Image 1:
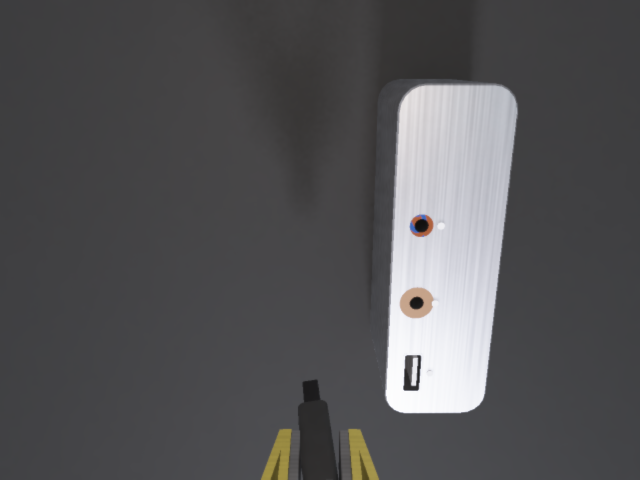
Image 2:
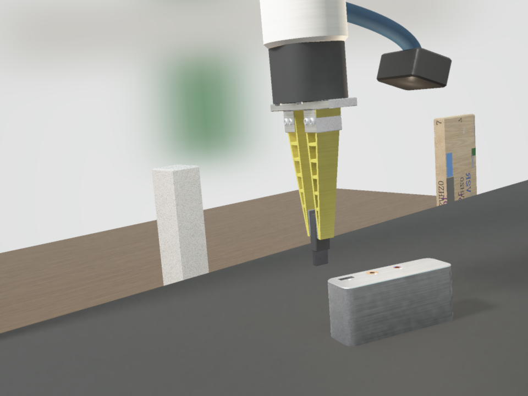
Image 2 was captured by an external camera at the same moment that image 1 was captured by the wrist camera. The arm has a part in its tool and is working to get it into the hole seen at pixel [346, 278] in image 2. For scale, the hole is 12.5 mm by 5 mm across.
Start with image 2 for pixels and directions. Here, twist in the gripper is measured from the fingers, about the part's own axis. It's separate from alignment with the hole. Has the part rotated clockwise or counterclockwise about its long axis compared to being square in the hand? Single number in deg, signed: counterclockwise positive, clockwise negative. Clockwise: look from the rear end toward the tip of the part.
7

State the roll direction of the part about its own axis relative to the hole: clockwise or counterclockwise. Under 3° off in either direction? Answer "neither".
Counterclockwise

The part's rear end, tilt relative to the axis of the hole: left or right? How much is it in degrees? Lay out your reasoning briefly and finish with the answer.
Tip at (320, 264)
10 mm back along its center line: (320, 251)
If it were straight, that would be at (319, 251)
The difference has a component of 0.7 px right
At about 1.27 px/mm, that's 0.7 / 1.27 = 0.6 mm
Its rear end leans asin(0.6 / 10) = 3° that way, so its tip points left
So: 3° right

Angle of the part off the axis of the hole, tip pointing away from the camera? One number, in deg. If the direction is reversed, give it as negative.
2

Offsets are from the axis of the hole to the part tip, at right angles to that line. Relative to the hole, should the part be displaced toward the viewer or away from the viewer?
Toward the viewer

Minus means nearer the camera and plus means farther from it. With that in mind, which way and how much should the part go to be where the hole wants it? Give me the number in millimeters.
-23.9 mm
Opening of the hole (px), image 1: (412, 373)
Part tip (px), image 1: (312, 397)
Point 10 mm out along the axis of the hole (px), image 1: (418, 392)
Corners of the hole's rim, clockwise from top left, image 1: (404, 355), (421, 355), (419, 390), (402, 390)
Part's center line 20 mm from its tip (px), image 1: (317, 442)
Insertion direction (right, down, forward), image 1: [-0.01, -0.32, 0.95]
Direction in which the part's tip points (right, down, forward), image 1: [-0.07, -0.29, 0.95]
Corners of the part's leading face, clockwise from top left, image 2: (312, 264), (324, 262), (328, 263), (316, 266)
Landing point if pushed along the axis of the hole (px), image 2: (321, 271)
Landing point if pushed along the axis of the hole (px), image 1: (312, 386)

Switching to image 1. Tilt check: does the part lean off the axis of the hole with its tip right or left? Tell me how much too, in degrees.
4° left

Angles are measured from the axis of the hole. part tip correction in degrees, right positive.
4
